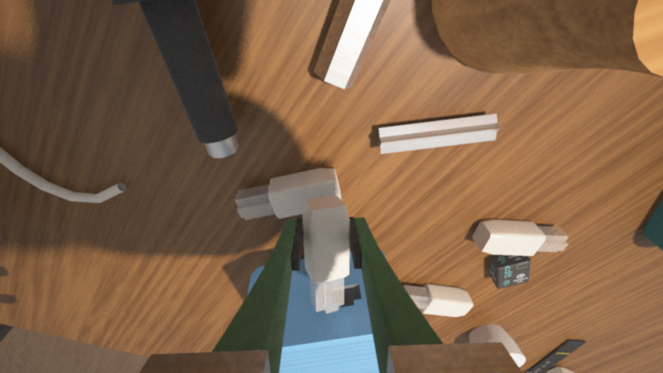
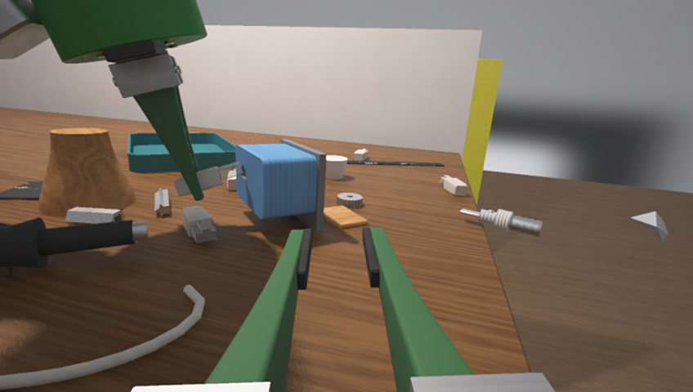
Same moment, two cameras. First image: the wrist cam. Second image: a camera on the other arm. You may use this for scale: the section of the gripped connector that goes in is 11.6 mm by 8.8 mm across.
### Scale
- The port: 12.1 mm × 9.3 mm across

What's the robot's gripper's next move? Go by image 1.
Swing the gripped connector's tail end 12.8° left and 15.2° towards the camera, pivoting on its tip. Twist it 18.8° clockwise, as seen from its tail end. Move the gripped connector 8.3 mm right and 3.5 mm away from the camera. Then guide it straight in.
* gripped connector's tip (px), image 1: (327, 303)
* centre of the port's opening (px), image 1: (346, 293)
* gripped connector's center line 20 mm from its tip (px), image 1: (326, 259)
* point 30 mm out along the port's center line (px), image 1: (333, 245)
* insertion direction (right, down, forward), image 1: [0.18, 0.79, 0.58]
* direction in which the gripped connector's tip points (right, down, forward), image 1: [0.01, 0.95, 0.32]
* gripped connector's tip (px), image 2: (241, 168)
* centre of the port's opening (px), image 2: (243, 172)
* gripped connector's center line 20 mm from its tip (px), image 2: (212, 177)
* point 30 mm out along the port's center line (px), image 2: (198, 175)
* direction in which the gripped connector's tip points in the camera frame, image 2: [0.91, -0.32, 0.27]
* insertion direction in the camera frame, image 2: [0.85, -0.09, 0.52]
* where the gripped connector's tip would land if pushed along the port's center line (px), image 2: (246, 168)
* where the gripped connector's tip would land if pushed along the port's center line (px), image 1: (328, 307)
